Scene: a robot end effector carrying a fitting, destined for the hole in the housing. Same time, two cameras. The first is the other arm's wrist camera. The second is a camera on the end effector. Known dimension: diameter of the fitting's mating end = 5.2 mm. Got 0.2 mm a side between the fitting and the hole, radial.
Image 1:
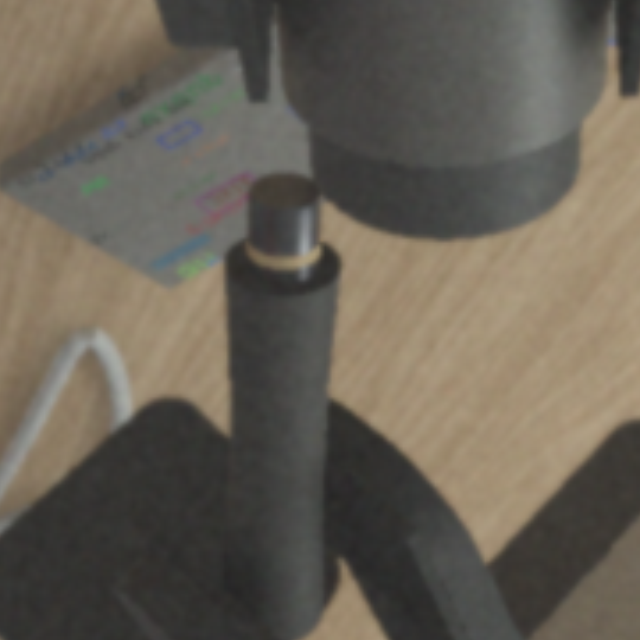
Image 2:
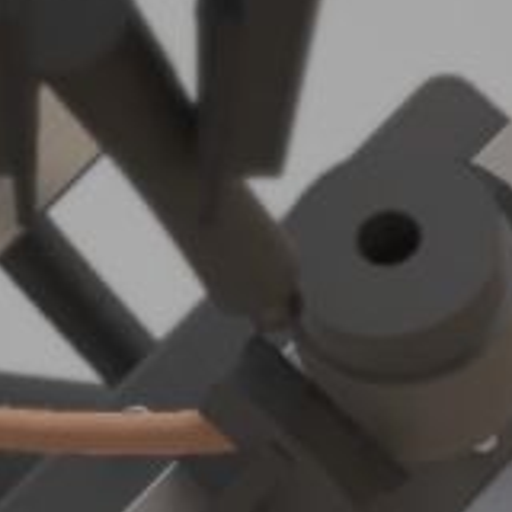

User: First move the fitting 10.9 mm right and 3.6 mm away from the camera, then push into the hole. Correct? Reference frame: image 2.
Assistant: Not yet. Swing the fitting's rear end 7.6° right and 2.9° toward the camera, pivoting on its tip. Then make that move, and guide it straight in.
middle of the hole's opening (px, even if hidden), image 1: (445, 155)
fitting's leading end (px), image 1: (285, 190)
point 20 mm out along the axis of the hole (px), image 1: (448, 362)
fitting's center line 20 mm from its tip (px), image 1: (278, 415)
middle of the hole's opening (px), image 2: (388, 238)
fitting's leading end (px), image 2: (276, 306)
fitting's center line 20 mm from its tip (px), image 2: (189, 183)
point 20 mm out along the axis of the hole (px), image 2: (352, 103)
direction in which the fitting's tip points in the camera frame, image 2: [0.43, 0.46, 0.78]
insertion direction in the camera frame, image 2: [0.30, 0.47, 0.83]
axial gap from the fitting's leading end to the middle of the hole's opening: 0.9 mm
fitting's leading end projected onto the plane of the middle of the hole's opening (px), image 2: (279, 311)
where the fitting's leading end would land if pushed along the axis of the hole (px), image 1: (284, 179)

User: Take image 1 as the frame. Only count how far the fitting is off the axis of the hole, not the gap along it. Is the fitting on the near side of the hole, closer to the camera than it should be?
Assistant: Yes

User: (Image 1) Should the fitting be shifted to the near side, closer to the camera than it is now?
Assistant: No

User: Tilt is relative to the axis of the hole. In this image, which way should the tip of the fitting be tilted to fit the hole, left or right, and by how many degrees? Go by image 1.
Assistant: Left, 5.4 degrees

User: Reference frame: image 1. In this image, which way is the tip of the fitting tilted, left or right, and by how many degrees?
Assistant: Right, 5.4 degrees
